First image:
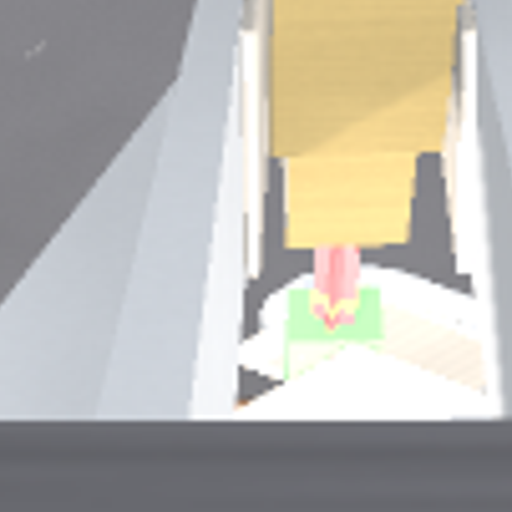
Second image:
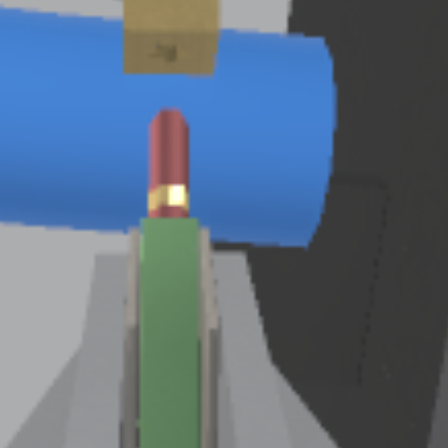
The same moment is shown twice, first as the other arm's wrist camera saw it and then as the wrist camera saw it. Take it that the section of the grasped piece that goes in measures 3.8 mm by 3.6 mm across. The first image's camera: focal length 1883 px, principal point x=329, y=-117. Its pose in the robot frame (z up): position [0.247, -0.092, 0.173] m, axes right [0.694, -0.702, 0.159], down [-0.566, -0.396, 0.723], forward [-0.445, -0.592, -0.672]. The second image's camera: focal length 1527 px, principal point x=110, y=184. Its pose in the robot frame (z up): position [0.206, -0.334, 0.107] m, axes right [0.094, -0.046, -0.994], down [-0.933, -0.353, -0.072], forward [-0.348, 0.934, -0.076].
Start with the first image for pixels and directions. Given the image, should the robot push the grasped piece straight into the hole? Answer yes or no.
Yes. It's lined up and straight, so slide it straight in.
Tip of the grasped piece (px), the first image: x=340, y=238
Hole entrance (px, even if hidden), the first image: x=342, y=196
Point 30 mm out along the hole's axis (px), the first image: x=330, y=375
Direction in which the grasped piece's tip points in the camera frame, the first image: [0.04, -0.67, -0.74]
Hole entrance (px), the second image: x=169, y=53
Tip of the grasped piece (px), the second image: x=169, y=112
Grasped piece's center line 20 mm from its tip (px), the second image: x=169, y=313
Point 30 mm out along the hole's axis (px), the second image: x=169, y=352
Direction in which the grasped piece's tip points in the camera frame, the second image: [0.02, -0.93, 0.38]
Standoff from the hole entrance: 6 mm
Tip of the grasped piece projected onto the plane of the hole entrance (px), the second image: x=169, y=53
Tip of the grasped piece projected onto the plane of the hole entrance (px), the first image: x=343, y=196
